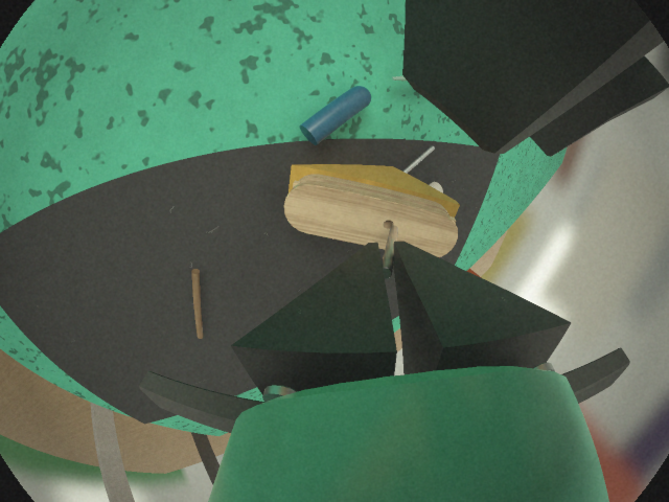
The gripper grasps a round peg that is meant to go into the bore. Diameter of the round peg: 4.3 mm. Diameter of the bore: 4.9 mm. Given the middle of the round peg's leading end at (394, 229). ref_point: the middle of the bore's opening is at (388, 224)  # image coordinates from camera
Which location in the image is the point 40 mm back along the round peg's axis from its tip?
(387, 262)
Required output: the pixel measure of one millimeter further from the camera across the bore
1.7
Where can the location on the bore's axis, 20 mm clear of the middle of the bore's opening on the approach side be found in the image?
(392, 246)
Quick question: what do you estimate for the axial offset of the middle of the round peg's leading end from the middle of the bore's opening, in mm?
0.7 mm
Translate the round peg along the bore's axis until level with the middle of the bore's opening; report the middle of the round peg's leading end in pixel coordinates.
(394, 228)
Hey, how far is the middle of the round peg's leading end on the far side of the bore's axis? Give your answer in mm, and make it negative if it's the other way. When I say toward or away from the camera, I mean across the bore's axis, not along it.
3.0
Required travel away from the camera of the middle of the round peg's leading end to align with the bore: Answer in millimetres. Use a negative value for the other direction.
-3.0
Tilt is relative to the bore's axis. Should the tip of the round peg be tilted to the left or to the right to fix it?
The tip should be tilted to the left.
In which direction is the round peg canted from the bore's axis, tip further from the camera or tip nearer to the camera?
further
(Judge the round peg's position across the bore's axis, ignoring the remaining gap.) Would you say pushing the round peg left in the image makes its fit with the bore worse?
No
